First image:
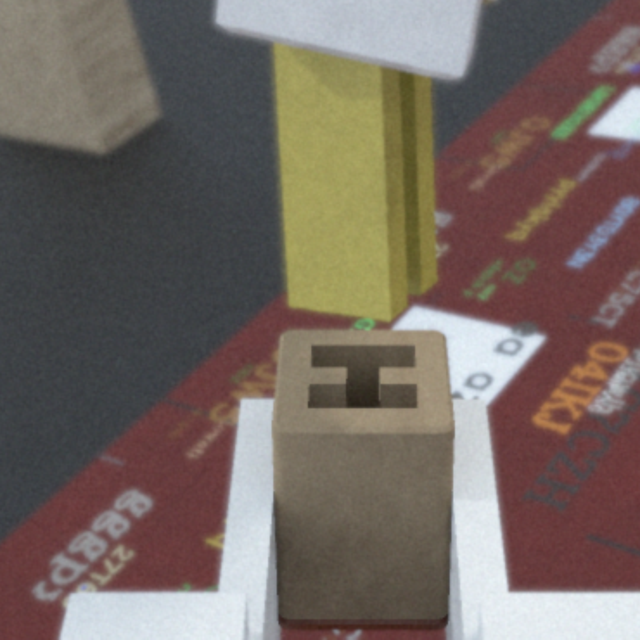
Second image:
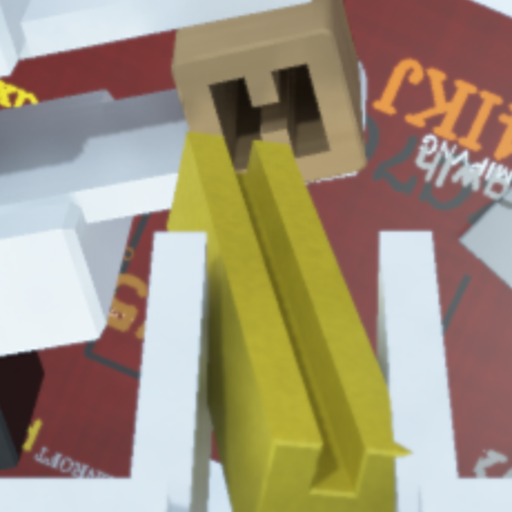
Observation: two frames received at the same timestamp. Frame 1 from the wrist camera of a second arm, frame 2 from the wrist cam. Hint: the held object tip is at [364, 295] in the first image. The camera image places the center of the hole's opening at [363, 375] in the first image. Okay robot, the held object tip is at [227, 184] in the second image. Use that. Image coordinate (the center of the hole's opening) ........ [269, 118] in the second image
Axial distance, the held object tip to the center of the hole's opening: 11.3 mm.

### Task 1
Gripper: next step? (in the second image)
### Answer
Swing the held object's tail end 9 degrees left and 5 degrees away from the camera, pivoting on its tip. Roll it 26 degrees counterclockwise, as seen from its tail end. Move the held object 3.8 mm right and 1.2 mm toward the camera. Then guide it straight in.
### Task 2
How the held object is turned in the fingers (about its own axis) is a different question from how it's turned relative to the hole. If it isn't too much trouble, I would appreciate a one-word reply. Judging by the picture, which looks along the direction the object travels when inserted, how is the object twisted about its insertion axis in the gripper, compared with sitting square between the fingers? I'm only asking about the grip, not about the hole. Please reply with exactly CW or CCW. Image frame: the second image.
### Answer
CW
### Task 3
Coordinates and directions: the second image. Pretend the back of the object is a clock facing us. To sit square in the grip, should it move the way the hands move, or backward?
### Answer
It should move backward, 12°.
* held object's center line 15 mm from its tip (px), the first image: [357, 131]
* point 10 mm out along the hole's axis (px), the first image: [363, 284]
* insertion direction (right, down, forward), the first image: [0.00, 0.91, 0.42]
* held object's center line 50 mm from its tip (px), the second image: [324, 494]
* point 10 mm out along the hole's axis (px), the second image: [268, 168]
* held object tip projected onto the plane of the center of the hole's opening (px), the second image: [231, 127]
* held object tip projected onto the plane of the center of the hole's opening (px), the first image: [364, 401]
